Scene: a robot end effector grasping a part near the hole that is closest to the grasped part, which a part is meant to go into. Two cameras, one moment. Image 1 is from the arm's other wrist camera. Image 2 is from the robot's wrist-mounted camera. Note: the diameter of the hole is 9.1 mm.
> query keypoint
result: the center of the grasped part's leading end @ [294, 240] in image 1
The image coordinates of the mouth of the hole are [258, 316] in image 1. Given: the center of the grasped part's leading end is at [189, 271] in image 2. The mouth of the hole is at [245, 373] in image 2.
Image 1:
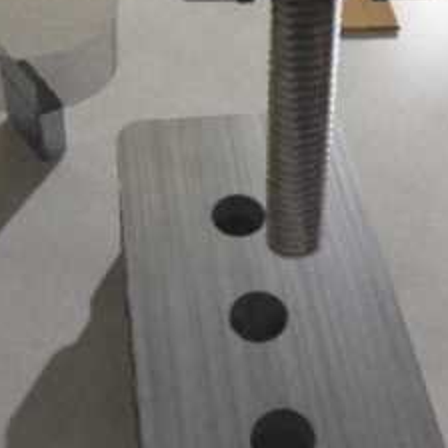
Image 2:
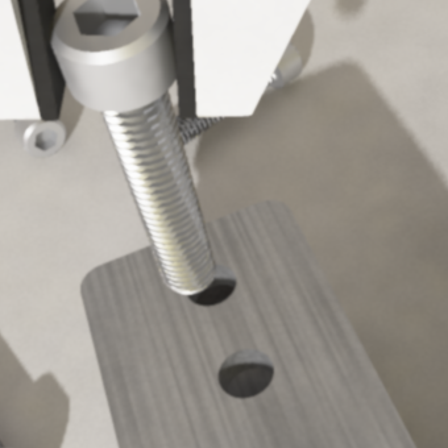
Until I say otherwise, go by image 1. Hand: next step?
Swing the part's top 5° right and 8° closer to the camera, pivoting on its tip. Move the part 3 mm left and 3 mm farther from the camera. Then push it straight in.
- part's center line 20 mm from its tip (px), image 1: [300, 122]
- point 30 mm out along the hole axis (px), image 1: [278, 191]
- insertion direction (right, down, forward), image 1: [-0.19, 0.71, 0.67]
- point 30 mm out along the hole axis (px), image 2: [199, 253]
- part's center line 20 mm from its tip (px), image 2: [162, 188]
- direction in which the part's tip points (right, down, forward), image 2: [0.16, 0.57, 0.81]
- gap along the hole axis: 24 mm
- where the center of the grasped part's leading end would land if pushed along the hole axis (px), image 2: [226, 361]
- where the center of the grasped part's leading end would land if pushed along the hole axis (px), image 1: [276, 333]
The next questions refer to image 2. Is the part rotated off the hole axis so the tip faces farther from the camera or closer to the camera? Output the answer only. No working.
farther
